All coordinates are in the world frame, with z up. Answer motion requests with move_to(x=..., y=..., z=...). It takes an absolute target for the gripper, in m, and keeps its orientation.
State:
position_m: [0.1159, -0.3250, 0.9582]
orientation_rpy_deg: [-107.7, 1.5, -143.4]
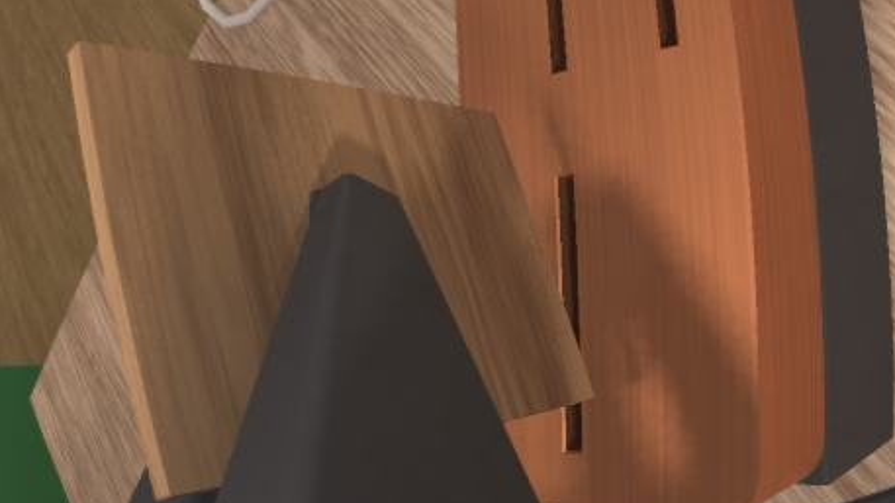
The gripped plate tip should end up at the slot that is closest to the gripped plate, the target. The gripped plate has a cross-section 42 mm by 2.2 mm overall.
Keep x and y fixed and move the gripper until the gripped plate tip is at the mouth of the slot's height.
move_to(x=0.1159, y=-0.3250, z=0.9427)
